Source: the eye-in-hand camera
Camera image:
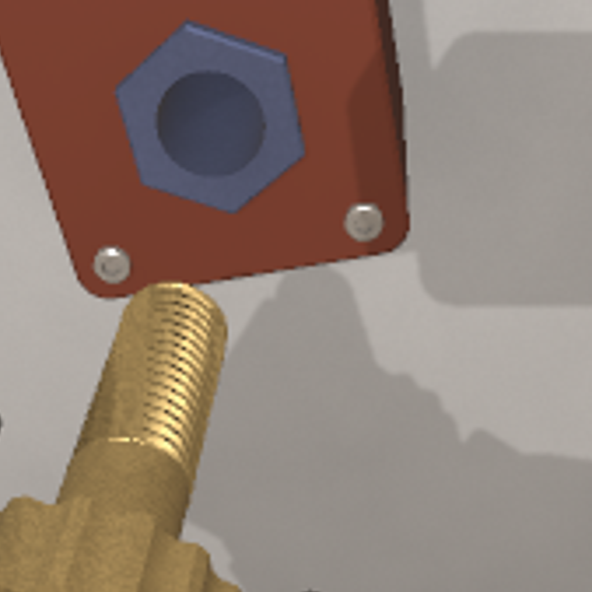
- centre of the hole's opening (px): (210, 125)
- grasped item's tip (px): (175, 328)
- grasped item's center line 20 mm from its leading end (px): (144, 431)
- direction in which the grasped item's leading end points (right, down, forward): [0.10, -0.66, 0.75]
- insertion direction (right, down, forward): [0.05, -0.69, 0.73]
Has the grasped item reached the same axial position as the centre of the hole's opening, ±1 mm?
no
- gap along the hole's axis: 27.9 mm
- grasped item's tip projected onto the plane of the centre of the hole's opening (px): (198, 207)
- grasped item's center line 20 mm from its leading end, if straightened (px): (155, 437)
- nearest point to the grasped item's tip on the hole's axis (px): (188, 241)
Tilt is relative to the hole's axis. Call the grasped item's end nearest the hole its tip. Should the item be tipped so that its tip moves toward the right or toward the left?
Its tip should move toward the left.
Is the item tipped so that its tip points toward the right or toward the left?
Its tip points toward the right.
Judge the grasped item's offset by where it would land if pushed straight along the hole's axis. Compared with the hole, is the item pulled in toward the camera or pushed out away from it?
Pushed out
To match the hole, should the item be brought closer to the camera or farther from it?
Closer
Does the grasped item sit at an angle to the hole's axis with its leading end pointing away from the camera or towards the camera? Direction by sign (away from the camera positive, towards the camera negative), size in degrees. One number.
1
